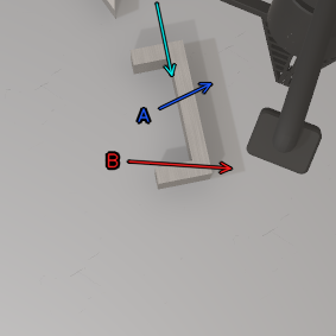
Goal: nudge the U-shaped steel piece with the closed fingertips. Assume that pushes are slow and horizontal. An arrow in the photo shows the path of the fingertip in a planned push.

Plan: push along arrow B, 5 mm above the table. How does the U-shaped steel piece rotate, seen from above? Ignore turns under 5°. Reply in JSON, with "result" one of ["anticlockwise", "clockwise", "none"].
{"result": "anticlockwise"}

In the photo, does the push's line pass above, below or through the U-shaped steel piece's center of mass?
Below it

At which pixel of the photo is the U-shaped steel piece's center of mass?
[179, 112]

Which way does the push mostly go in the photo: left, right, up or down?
right
